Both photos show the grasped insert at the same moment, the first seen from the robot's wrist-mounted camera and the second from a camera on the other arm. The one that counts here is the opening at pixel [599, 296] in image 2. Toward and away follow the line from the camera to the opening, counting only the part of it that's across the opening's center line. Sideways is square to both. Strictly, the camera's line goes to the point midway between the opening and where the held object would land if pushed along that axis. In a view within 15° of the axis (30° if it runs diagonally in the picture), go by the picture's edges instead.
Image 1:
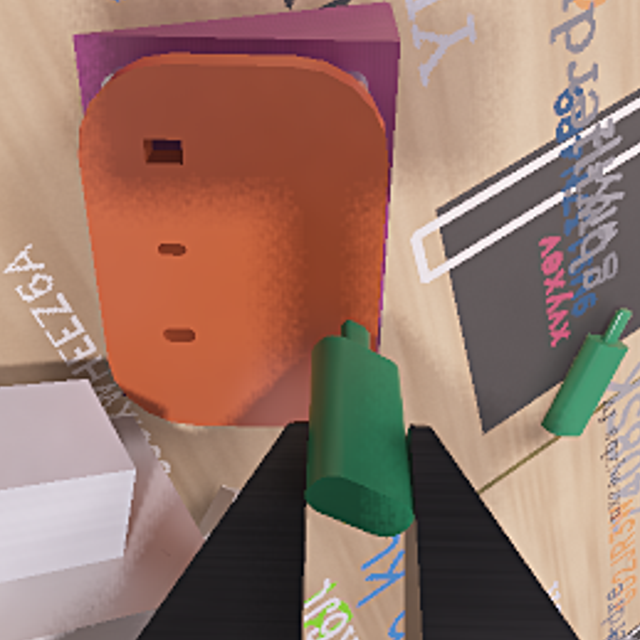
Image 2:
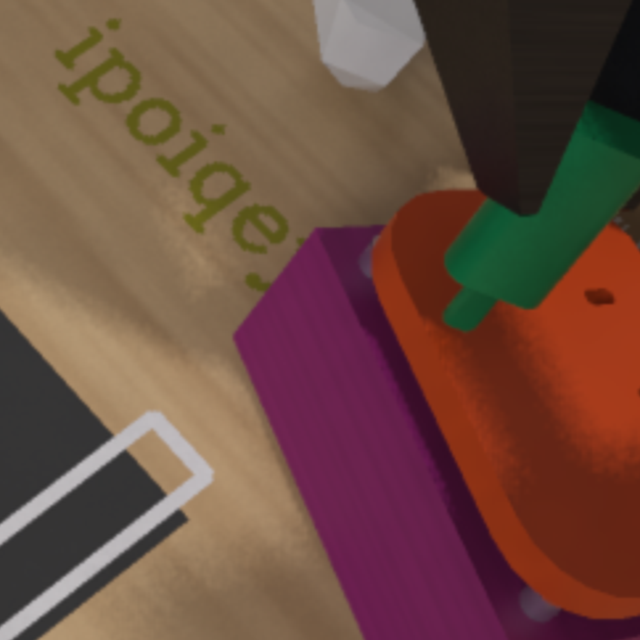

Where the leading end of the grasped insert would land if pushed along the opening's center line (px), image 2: [450, 330]

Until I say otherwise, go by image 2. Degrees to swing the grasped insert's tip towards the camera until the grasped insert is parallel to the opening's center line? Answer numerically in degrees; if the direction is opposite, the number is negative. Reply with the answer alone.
-1

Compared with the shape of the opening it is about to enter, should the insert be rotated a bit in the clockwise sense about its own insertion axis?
No

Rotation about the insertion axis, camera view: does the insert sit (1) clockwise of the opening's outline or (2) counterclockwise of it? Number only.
1
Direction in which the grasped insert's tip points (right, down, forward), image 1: [0.02, -0.57, 0.82]
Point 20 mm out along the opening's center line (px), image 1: [156, 413]
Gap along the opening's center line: 1.6 mm

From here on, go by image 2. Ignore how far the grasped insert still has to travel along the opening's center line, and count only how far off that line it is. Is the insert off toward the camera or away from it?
toward
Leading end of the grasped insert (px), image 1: [354, 327]
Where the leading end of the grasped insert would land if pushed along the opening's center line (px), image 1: [354, 322]
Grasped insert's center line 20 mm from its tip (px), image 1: [357, 411]

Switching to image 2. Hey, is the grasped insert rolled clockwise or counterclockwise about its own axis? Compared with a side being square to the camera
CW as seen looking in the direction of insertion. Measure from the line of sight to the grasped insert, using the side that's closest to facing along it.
Counterclockwise

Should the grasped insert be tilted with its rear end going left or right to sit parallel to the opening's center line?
Right

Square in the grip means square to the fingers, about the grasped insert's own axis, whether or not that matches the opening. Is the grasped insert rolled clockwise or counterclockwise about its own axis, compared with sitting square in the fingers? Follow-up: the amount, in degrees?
29° clockwise
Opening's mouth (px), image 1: [179, 335]
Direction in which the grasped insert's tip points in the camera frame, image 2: [-0.45, 0.61, 0.65]
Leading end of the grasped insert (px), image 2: [456, 323]
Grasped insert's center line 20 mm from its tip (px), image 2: [536, 224]
